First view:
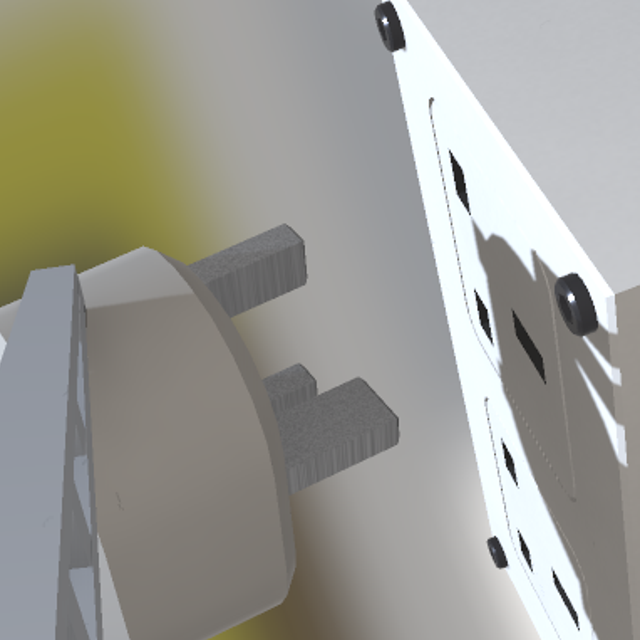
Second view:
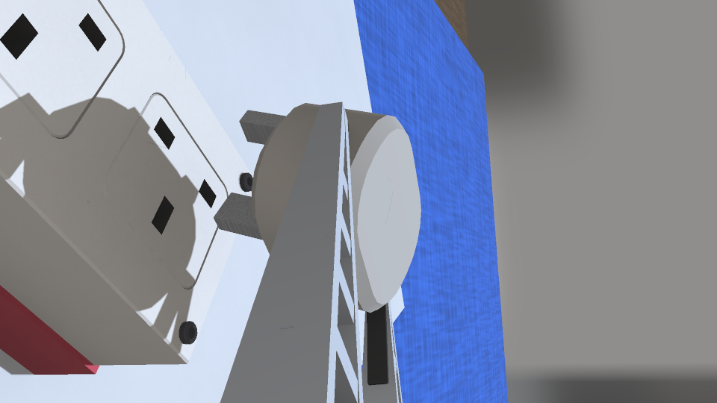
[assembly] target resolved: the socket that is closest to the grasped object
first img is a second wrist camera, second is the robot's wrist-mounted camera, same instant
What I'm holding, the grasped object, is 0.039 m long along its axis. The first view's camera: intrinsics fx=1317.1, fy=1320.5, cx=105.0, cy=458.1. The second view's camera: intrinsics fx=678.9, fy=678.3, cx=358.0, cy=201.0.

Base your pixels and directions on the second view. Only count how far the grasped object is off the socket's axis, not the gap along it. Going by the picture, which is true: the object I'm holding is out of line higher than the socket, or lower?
lower
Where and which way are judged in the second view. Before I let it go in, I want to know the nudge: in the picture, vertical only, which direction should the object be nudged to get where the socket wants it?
Up
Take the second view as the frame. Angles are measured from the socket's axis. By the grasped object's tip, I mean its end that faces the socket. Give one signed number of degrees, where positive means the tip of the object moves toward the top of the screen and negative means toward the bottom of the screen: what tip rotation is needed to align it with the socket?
-16
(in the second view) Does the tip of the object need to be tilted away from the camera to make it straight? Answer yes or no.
no
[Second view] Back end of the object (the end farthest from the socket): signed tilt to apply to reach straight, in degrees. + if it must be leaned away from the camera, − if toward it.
4°
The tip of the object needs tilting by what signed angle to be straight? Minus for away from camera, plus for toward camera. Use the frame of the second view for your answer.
+4°
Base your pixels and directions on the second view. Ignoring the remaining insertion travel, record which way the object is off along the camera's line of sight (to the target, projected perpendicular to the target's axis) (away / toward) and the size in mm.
Toward, 0.8 mm
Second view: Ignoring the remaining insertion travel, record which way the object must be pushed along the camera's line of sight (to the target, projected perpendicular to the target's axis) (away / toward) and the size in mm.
Away, 0.8 mm
